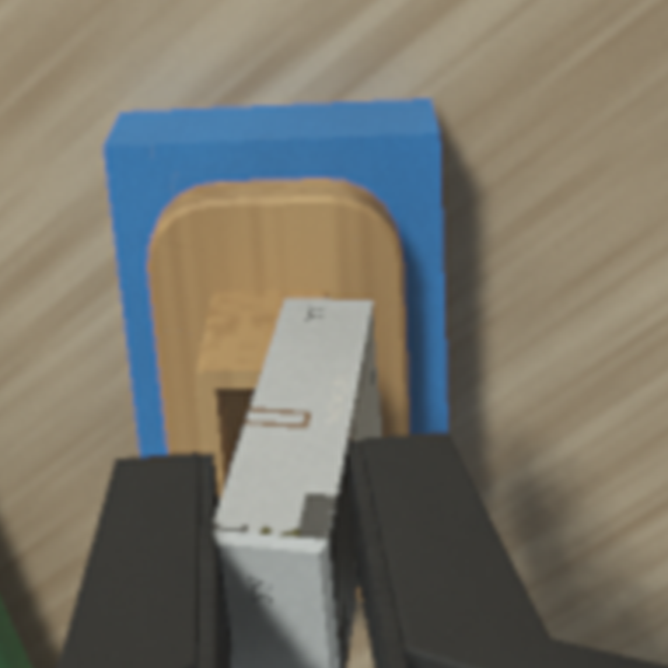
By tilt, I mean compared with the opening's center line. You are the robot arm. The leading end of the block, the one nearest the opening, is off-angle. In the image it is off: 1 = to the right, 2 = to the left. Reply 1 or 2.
1
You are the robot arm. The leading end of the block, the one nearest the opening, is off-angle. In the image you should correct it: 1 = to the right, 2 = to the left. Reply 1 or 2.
2
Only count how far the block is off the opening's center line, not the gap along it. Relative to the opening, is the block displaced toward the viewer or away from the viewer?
Toward the viewer
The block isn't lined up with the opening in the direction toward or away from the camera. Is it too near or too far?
Too near
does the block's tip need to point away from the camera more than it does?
yes
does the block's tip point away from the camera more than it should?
no
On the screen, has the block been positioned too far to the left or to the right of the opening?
It has been positioned too far to the right.
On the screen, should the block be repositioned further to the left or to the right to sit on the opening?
It should be repositioned further to the left.
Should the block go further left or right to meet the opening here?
left
